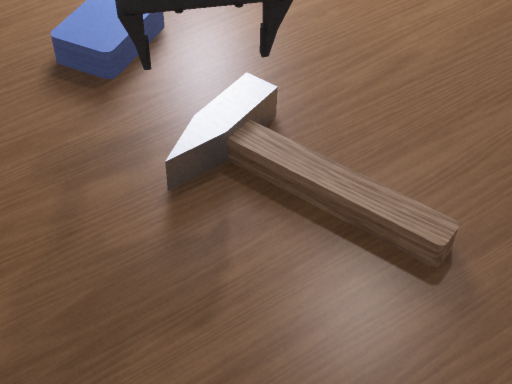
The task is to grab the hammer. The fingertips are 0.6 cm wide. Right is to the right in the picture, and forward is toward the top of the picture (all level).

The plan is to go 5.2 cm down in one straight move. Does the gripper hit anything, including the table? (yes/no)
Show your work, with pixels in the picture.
Path of the gripper's tip: [206, 60] to [208, 124]
Height above the table: 9.2 cm to 4.0 cm
Nothing is in the way.
Answer: no
